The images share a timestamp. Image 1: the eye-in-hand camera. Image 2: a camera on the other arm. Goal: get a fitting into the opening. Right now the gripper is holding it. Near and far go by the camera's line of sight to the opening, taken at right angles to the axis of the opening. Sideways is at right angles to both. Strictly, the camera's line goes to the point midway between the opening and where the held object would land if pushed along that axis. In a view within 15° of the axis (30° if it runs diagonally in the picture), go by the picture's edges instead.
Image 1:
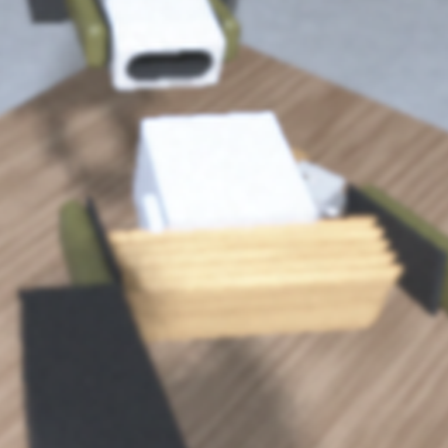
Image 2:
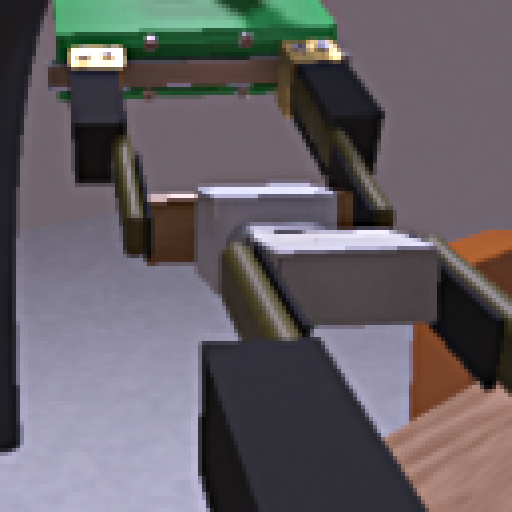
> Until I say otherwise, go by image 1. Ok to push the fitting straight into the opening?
Yes. It's lined up and straight, so push it straight in.
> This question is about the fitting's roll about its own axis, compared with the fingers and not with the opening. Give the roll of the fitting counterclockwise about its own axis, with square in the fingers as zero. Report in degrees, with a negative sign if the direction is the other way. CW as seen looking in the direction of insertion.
0
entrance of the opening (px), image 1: (169, 65)
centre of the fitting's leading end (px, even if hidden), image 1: (191, 131)
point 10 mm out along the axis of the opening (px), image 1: (177, 88)
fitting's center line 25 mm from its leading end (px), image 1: (216, 205)
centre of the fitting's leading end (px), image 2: (285, 248)
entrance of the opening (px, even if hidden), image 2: (319, 266)
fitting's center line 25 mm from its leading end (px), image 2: (261, 235)
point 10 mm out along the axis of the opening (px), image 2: (305, 259)
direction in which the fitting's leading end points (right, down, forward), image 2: [0.04, 0.18, -0.98]
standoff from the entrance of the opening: 26.9 mm
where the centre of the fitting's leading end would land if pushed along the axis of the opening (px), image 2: (319, 266)
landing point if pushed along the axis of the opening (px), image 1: (169, 65)
